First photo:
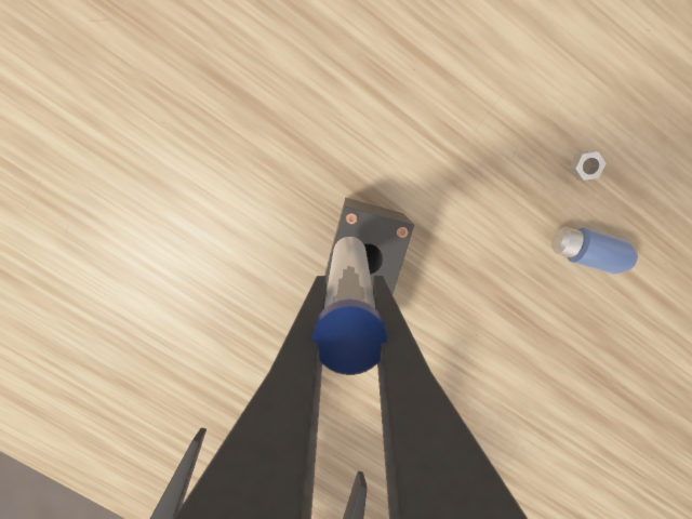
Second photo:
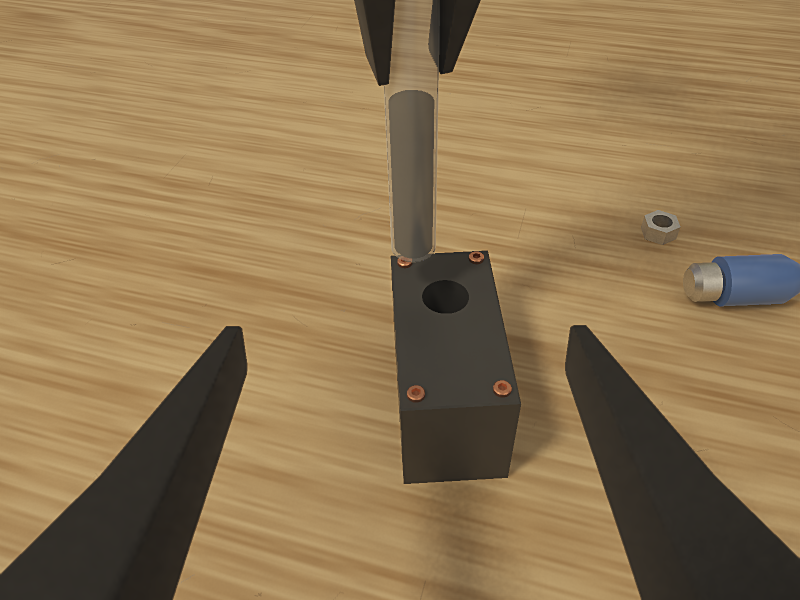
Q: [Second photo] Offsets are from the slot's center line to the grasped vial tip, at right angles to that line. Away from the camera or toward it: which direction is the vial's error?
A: Away from the camera.

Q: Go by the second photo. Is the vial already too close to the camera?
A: No

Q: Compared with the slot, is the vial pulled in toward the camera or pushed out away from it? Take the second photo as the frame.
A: Pushed out

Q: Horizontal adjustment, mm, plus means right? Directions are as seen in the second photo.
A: 12.0 mm

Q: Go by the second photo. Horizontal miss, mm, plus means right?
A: -12.0 mm
